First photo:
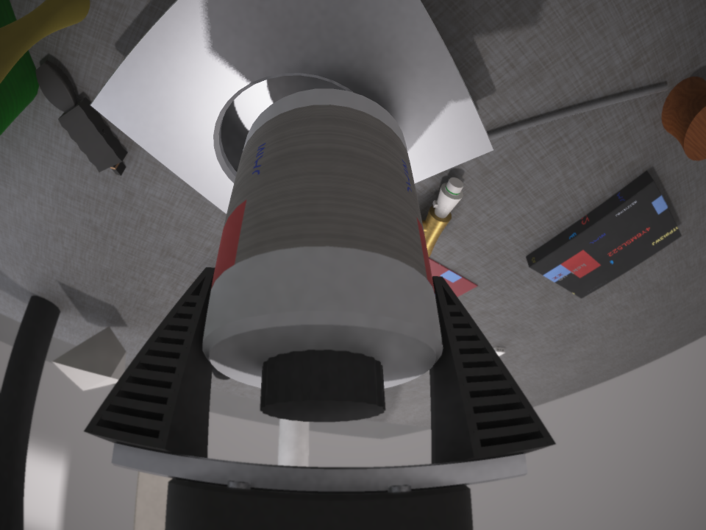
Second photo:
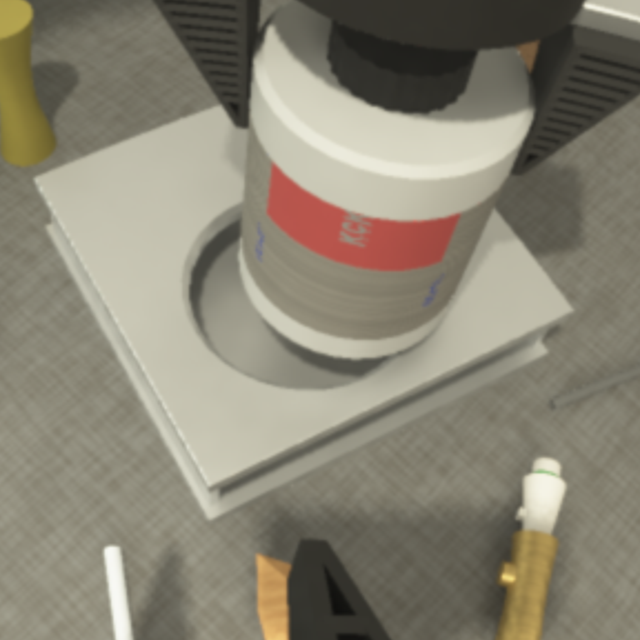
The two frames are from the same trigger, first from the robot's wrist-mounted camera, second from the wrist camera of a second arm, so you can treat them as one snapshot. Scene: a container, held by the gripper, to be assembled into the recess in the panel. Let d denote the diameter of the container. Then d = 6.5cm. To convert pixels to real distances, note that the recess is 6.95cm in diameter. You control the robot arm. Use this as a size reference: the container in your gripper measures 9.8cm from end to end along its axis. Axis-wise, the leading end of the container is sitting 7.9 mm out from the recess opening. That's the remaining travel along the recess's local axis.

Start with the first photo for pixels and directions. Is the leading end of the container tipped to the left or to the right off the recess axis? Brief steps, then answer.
Leading end at (325, 155)
50 mm back along its center line: (323, 257)
If it were straight, that would be at (319, 254)
The difference has a component of 4.2 px to the right
At about 3.17 px/mm, that's 4.2 / 3.17 = 1.3 mm
Its rear end leans asin(1.3 / 50) = 1° that way, so its leading end points to the left
=> left
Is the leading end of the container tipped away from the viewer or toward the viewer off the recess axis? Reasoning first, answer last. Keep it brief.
Leading end at (325, 155)
50 mm back along its center line: (323, 257)
If it were straight, that would be at (319, 254)
The difference has a component of 3.2 px away from the viewer
At about 1.91 px/mm, that's 3.2 / 1.91 = 1.7 mm
Its rear end leans asin(1.7 / 50) = 2° that way, so its leading end points toward the viewer
=> toward
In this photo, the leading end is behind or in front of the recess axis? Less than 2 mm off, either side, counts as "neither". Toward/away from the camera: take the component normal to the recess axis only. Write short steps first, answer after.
The first photo: leading end at (325, 155), recess at (296, 150)
The second photo: leading end at (347, 265), recess at (302, 284)
Let g be the gap along the axis, d the offset away from the first photo's camera, and s the offset to the right in the first photo
s ≈ 12.1 mm
In the first photo it looks 0.3 mm out along the axis: 0.61 g + 0.79 d - 0.05 s = 0.3
In the second photo it looks 7.6 mm out along the axis: 0.57 g - 0.82 d - 0.08 s = 7.6
Solving: g = 7.9 mm, d = -5.0 mm
=> in front
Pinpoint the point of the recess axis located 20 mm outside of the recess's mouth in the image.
(291, 181)
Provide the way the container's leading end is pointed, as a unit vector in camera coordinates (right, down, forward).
[-0.03, -0.84, 0.55]
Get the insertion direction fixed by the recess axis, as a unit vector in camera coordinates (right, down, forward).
[-0.01, -0.82, 0.58]
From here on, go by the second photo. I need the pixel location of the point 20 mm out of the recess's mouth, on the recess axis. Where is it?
(308, 245)
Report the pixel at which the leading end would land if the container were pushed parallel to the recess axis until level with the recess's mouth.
(344, 280)
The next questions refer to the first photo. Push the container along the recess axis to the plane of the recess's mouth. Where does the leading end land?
(326, 144)
